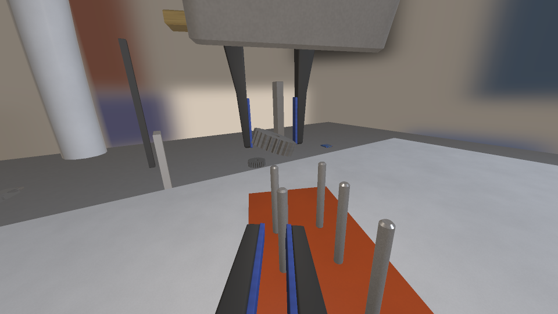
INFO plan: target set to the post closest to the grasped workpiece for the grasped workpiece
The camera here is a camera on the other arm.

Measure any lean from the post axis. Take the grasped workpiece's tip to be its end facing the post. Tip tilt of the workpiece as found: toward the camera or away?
As found, the tip is tilted 4° toward the camera.

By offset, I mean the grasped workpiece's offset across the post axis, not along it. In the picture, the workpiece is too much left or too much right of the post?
Too much left

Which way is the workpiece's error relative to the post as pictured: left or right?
Left

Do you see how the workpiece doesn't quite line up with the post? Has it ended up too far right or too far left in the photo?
It's ended up too far left.

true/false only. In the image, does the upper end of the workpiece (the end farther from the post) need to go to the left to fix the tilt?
true

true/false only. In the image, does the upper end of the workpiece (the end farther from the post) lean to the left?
false

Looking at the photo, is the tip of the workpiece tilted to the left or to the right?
To the left.
